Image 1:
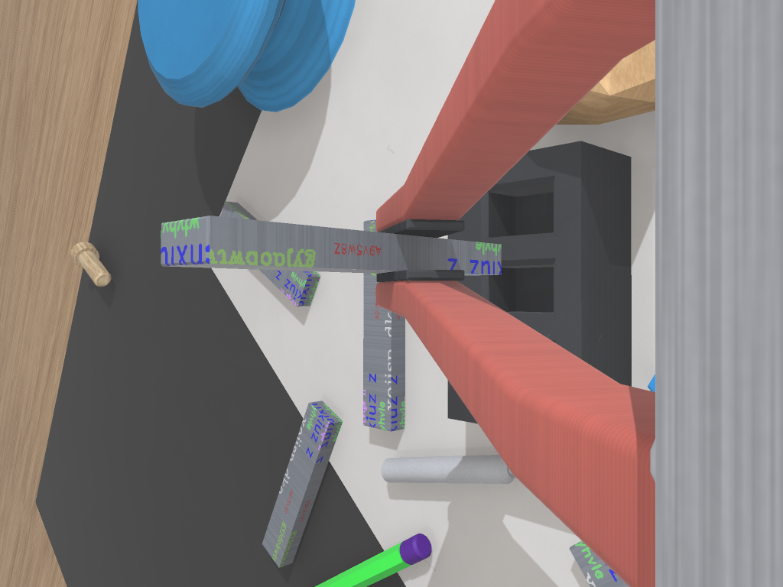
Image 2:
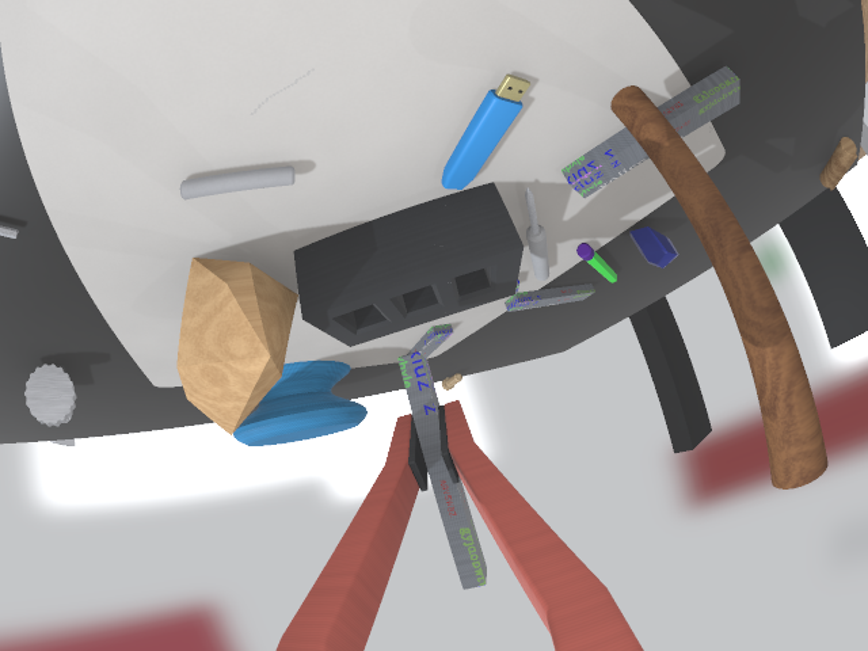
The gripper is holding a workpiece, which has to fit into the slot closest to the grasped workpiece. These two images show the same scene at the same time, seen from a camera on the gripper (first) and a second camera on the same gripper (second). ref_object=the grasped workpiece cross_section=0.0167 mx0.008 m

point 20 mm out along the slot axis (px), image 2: (432, 350)

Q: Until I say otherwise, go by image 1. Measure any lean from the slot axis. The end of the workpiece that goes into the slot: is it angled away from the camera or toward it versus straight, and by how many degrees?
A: Away from the camera, 2°
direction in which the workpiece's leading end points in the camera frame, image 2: [-0.26, -0.91, 0.32]
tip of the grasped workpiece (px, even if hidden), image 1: (475, 260)
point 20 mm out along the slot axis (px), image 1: (474, 289)
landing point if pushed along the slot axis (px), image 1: (520, 263)
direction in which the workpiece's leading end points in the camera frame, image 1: [0.70, 0.00, 0.71]
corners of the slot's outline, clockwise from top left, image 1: (485, 266), (550, 264), (550, 314), (485, 312)
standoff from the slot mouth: 21.0 mm
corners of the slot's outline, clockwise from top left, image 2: (394, 298), (431, 286), (439, 306), (408, 316)
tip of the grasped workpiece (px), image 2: (413, 358)
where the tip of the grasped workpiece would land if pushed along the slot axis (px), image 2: (399, 308)
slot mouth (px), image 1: (516, 289)

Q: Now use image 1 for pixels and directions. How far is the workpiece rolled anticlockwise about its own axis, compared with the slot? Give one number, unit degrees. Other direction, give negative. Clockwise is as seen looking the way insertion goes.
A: 0
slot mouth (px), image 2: (419, 303)

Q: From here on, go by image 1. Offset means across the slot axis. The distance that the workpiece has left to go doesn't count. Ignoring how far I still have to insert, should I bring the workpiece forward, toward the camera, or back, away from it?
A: I should bring it back.

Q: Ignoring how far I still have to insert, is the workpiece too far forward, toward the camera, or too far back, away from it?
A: It's too far forward.
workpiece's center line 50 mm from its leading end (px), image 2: (449, 490)
